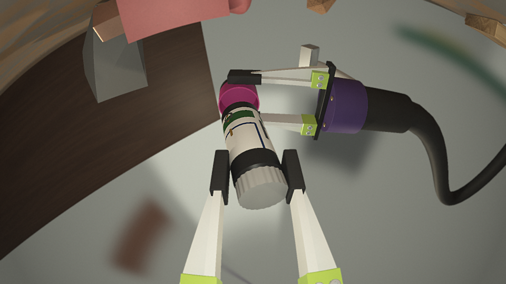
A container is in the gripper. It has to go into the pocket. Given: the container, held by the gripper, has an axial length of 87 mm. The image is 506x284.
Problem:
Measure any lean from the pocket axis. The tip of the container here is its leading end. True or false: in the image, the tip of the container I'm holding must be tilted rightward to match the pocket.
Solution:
True

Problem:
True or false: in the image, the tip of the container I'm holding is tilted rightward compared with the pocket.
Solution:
False

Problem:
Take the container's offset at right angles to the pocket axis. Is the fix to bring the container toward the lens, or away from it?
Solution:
Away from the lens, 2.0 mm.

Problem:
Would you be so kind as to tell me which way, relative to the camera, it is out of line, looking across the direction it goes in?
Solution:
Toward the camera
